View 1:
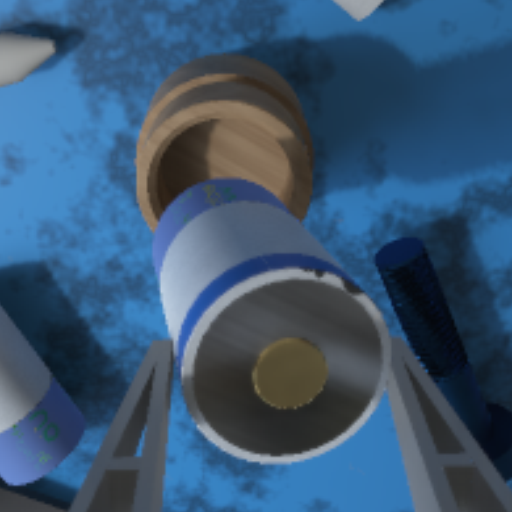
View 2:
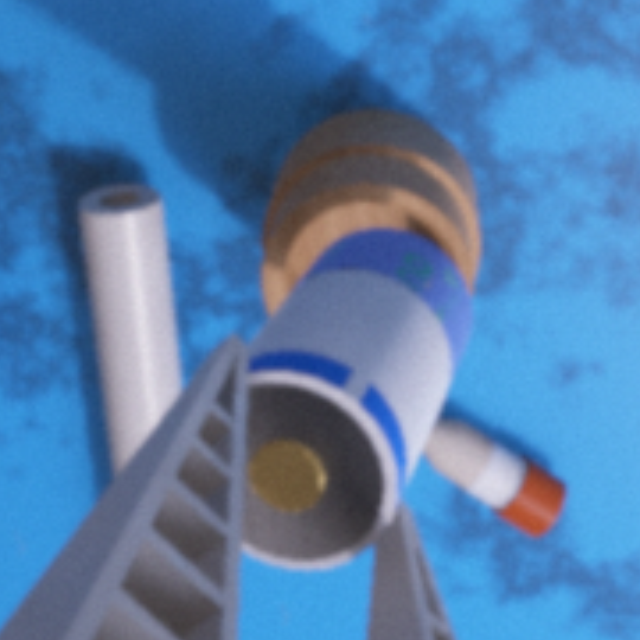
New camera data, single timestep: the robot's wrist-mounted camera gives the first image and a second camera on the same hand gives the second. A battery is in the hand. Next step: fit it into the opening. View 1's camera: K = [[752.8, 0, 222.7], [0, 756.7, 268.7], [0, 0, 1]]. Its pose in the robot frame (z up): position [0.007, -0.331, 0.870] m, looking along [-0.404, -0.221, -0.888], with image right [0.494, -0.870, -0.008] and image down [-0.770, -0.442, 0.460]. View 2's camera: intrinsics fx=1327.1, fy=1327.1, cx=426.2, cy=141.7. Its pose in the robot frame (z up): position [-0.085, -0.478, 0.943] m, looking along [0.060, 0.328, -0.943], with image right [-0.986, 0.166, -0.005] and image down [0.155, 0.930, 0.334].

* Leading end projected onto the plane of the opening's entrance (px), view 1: (225, 213)
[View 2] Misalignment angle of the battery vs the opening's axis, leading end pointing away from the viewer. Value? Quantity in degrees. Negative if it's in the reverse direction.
1
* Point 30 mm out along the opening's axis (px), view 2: (359, 353)
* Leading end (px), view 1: (224, 248)
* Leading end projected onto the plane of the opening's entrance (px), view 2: (391, 263)
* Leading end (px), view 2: (388, 307)
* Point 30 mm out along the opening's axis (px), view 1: (223, 240)
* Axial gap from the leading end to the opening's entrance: 20 mm
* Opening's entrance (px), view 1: (224, 188)
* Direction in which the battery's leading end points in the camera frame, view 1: [-0.16, -0.33, 0.93]
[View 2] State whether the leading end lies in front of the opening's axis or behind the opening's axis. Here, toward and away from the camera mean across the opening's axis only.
In front
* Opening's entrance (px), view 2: (367, 283)
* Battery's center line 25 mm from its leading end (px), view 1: (245, 287)
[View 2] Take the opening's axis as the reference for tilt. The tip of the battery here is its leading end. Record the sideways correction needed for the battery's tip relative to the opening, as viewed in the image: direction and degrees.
Left, 12°
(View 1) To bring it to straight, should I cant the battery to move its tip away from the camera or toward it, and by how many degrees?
Tip toward the camera, 8°
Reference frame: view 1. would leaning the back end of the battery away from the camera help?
yes
